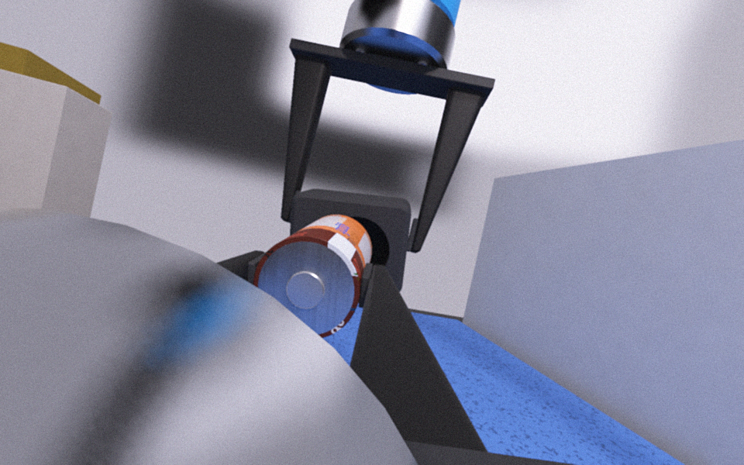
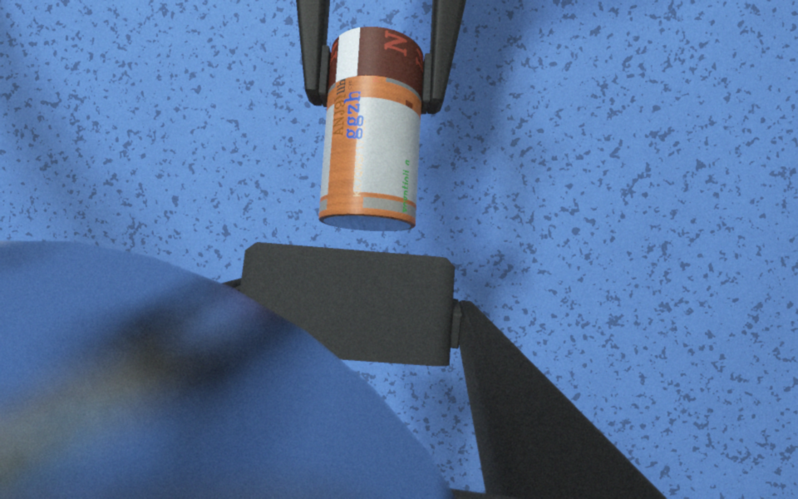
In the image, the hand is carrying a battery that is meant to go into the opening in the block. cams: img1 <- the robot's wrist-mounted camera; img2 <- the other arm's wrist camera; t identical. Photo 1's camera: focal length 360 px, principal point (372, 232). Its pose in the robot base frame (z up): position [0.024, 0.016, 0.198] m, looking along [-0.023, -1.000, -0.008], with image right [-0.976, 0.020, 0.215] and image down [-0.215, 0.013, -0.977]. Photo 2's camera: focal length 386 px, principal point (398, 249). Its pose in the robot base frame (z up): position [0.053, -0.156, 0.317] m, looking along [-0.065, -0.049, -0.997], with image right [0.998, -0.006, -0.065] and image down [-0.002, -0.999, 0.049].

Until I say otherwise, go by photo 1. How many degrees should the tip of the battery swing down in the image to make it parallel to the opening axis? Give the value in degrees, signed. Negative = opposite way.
-2
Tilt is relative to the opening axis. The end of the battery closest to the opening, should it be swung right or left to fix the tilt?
It should be swung right.
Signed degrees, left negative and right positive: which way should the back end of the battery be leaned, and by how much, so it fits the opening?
-2°
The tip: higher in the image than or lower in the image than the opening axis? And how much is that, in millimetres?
higher, 2.8 mm
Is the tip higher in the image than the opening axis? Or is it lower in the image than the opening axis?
higher
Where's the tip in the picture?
(337, 249)
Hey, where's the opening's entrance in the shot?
(356, 249)
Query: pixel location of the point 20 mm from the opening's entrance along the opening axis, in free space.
(350, 259)
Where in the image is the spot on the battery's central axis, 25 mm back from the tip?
(327, 261)
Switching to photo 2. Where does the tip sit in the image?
(367, 224)
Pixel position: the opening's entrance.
(342, 257)
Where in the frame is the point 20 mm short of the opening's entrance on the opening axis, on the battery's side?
(347, 200)
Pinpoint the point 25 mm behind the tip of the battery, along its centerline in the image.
(371, 153)
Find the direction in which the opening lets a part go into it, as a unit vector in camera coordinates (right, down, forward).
[-0.08, 0.99, -0.14]
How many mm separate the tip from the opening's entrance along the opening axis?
11.8 mm
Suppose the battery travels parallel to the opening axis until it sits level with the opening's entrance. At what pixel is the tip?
(364, 258)
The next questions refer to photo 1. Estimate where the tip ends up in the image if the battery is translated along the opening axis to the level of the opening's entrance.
(341, 244)
